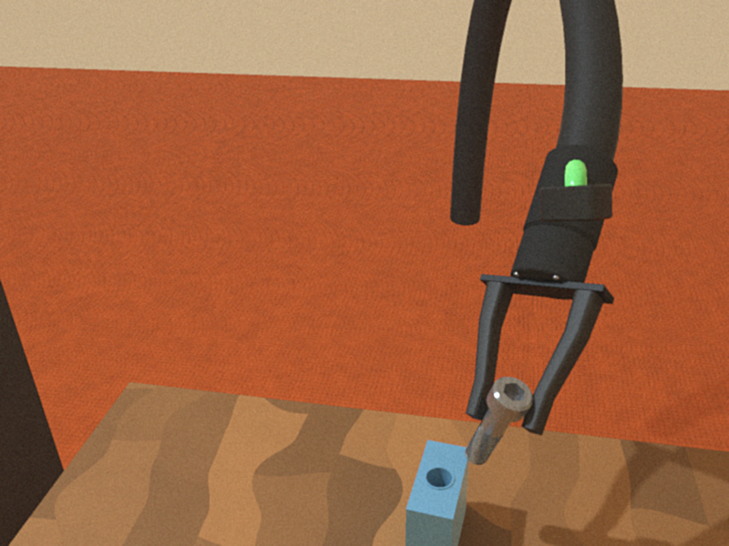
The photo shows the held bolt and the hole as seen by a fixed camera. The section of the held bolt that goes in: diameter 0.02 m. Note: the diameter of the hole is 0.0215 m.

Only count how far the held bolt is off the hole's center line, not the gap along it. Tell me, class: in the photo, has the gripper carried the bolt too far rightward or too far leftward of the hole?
It has carried it too far rightward.
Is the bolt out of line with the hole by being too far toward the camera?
No
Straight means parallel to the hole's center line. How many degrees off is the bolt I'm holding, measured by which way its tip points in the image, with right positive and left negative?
-15°
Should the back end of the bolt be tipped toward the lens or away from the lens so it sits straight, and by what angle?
Away from the lens, 11°
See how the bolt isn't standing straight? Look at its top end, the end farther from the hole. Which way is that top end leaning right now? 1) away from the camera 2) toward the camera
2
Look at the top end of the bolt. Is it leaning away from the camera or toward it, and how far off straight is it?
Toward the camera, 11 degrees
